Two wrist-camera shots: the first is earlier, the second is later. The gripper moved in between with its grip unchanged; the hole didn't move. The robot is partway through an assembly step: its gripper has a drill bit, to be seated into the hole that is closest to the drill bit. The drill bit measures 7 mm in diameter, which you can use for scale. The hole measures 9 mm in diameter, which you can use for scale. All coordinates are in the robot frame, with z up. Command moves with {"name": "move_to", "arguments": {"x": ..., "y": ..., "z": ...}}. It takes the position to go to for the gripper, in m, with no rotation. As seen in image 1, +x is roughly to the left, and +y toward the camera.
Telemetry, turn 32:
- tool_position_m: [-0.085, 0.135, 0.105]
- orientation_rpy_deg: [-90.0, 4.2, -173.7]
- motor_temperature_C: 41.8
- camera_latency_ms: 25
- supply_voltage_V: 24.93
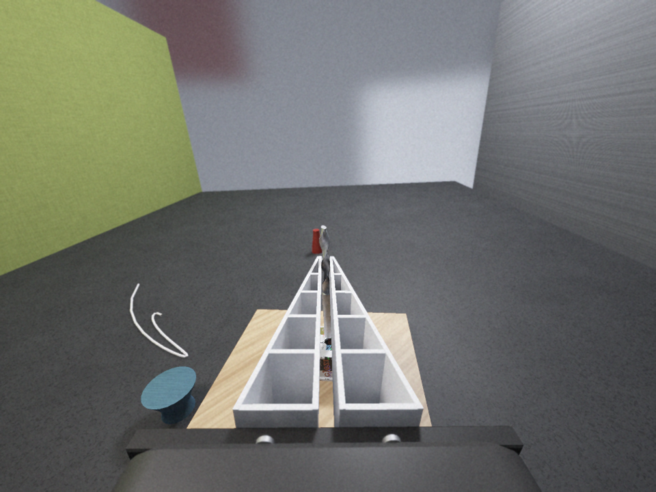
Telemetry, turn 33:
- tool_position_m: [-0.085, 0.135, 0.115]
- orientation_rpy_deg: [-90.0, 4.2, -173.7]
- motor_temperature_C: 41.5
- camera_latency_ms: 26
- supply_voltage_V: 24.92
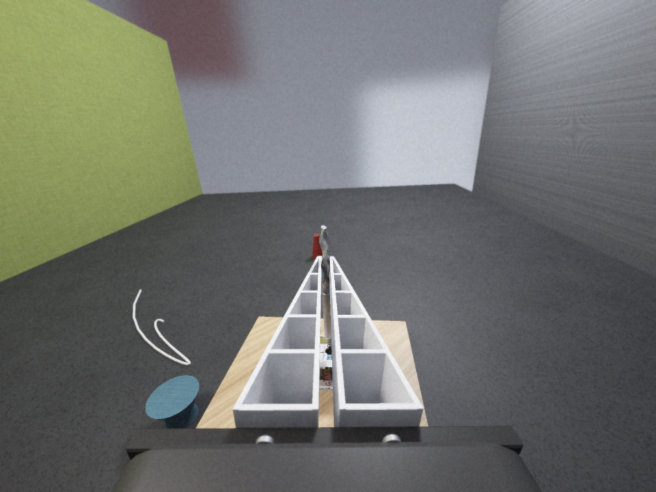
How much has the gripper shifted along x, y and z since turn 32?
[0.000, 0.000, 0.010]
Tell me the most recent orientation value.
[-90.0, 4.2, -173.7]
